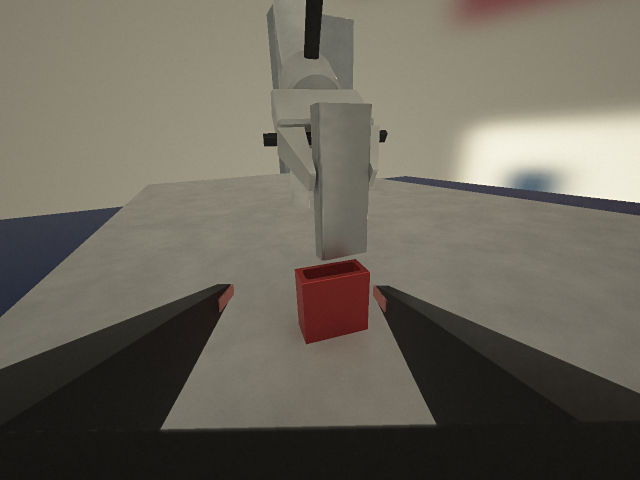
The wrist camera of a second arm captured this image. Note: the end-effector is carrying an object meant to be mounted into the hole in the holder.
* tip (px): (341, 253)
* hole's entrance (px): (331, 270)
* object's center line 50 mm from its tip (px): (341, 192)
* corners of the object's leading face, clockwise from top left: (315, 254), (358, 245), (367, 251), (322, 261)
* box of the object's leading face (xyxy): [315, 245, 367, 261]
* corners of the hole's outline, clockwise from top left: (301, 270), (353, 261), (362, 270), (306, 279)
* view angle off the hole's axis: 63°
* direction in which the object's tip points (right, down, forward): [0.04, 0.93, 0.36]
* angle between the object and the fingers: 54°
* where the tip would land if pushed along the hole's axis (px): (341, 255)
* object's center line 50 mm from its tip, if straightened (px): (341, 192)
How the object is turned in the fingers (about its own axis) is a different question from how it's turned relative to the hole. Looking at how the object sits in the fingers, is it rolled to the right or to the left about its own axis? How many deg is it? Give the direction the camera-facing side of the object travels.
right, 9°
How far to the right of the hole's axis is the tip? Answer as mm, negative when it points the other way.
8
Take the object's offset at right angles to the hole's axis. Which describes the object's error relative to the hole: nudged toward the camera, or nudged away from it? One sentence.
It's nudged away from the camera.
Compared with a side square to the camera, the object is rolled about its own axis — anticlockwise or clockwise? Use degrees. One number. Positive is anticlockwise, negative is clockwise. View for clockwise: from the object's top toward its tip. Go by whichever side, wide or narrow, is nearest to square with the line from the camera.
27
